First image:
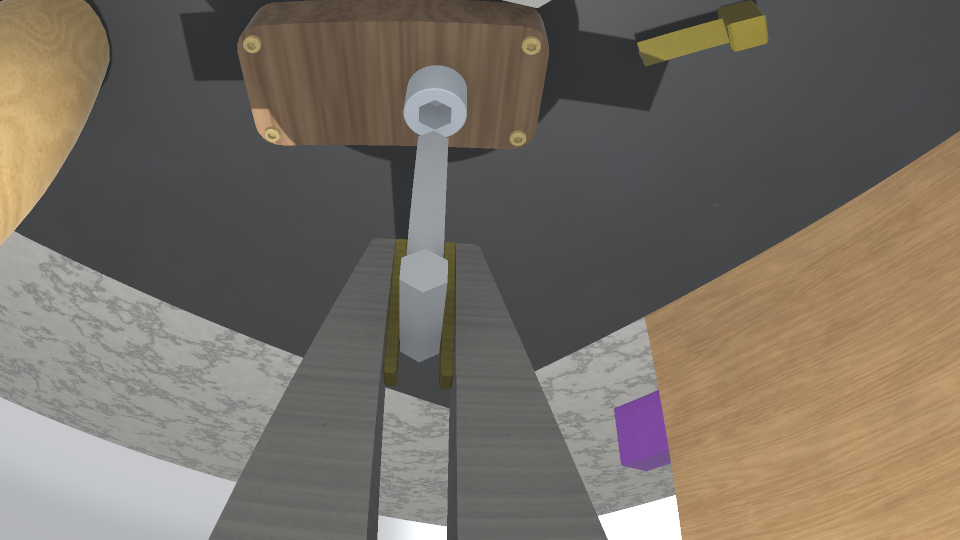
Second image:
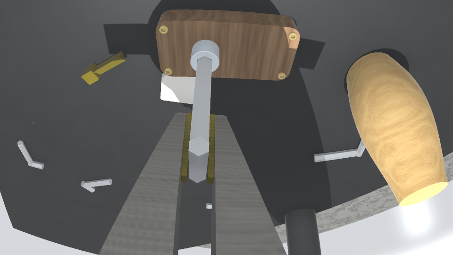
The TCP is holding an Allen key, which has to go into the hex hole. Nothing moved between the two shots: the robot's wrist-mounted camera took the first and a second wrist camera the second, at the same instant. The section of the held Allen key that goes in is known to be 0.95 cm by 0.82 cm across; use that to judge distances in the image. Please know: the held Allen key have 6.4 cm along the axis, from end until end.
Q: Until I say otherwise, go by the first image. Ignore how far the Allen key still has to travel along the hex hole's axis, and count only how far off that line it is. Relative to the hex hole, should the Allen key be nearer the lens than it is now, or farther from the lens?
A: Nearer
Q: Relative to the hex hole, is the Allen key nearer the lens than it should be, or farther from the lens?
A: Farther
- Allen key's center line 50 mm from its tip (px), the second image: [199, 134]
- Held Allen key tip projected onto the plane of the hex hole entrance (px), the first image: [434, 129]
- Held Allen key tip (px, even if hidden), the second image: [204, 62]
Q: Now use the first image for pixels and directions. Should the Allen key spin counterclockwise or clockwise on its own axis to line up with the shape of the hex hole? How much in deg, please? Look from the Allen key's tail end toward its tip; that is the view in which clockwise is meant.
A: Counterclockwise, 3.1°
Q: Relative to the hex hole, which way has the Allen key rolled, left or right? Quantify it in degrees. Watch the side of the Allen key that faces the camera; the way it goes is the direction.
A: Right, 3.1°
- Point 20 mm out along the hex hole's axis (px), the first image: [431, 162]
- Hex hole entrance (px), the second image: [204, 63]
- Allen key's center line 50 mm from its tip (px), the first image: [422, 293]
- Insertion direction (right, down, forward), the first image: [-0.01, -0.80, 0.60]
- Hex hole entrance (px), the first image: [435, 115]
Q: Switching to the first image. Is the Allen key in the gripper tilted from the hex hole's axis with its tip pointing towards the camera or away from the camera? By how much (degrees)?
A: 0.0°
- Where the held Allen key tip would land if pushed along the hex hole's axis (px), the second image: [205, 56]
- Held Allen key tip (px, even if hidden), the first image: [433, 142]
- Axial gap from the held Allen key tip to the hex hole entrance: 6.1 mm
